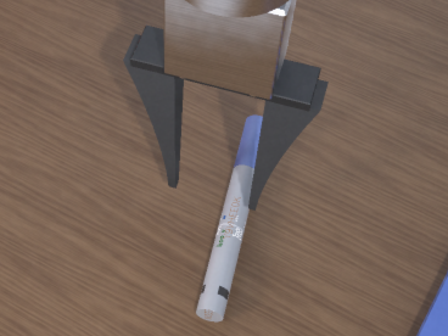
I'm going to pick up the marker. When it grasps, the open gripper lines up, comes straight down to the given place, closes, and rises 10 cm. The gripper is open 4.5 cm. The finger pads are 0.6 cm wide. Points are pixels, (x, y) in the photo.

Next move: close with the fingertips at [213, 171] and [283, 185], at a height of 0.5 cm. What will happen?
It's held firmly, and lifts cleanly.
